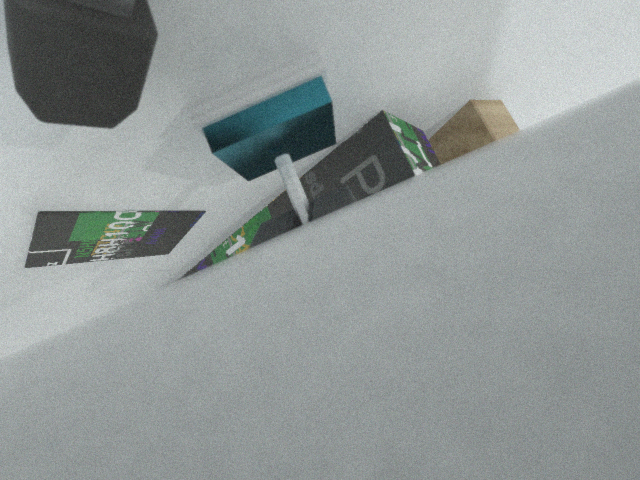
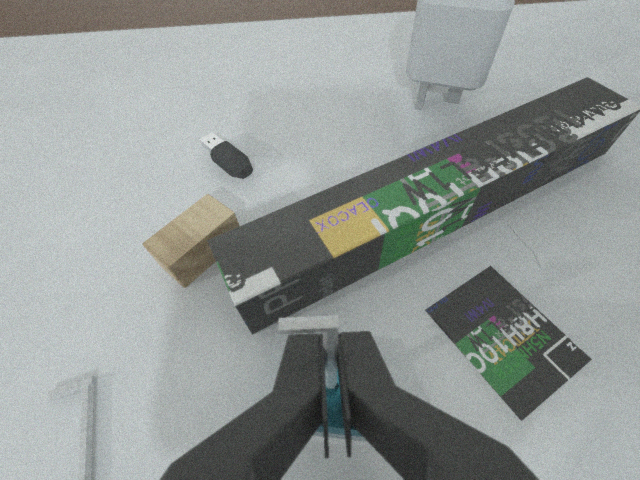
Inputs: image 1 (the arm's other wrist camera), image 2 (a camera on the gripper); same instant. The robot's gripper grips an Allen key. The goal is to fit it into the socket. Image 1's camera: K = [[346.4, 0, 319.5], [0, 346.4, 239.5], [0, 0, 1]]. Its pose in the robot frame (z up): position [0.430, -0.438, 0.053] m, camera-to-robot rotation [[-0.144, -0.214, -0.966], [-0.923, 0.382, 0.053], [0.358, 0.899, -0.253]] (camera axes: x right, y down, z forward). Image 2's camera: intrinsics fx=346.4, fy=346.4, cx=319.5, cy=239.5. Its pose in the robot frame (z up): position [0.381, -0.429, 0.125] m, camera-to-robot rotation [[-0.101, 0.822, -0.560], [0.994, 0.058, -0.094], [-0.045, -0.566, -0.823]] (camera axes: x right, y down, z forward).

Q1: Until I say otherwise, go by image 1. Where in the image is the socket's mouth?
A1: [275, 149]

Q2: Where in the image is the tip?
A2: [281, 157]

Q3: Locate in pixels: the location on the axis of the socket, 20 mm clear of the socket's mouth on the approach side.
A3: [307, 226]

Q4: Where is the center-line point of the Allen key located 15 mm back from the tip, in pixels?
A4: [305, 215]

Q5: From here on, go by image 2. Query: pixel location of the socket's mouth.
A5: [332, 385]

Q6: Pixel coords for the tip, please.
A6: [330, 383]

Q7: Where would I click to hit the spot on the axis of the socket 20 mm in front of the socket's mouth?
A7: [333, 356]

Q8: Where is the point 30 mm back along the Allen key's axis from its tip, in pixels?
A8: [330, 334]

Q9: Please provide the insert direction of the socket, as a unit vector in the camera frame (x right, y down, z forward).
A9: [0.03, 0.70, 0.71]

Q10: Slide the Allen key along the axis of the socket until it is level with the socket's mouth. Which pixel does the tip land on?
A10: [330, 386]

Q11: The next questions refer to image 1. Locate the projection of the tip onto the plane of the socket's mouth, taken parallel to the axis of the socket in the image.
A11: [277, 148]

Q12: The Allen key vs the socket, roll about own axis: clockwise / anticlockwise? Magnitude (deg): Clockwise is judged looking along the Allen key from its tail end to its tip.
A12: Anticlockwise, 8°

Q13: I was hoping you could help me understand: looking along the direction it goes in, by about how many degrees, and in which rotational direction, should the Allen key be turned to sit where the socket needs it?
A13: 8° clockwise

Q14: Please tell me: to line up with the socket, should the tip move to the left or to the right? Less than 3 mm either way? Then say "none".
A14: none

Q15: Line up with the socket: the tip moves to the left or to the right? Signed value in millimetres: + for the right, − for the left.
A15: -0.6
